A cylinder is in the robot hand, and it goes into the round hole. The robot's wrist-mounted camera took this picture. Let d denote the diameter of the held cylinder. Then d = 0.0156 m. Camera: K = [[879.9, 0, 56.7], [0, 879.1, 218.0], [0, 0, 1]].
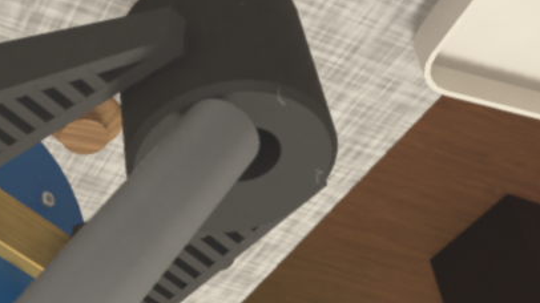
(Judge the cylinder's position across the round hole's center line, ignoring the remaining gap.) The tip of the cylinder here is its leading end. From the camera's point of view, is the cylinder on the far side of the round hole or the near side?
The near side

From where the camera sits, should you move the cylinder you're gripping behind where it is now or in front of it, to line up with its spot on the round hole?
Behind

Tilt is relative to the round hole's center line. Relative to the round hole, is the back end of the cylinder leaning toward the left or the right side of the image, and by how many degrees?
Toward the left side, 33 degrees

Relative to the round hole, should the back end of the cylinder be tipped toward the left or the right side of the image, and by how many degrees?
Toward the right side, 33 degrees

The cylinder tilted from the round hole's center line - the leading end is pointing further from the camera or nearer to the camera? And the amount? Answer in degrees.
12 deg further

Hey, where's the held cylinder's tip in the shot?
(221, 133)

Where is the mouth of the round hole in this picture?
(243, 155)

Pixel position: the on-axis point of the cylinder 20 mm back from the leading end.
(170, 194)

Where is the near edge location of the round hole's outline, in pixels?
(237, 128)

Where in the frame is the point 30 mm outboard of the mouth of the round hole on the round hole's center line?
(266, 266)

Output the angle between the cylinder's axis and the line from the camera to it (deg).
45

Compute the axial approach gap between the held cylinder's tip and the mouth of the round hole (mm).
7.1

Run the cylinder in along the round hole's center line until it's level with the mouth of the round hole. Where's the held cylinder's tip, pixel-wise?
(217, 109)

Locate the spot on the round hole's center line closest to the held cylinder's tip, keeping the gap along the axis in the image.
(248, 179)
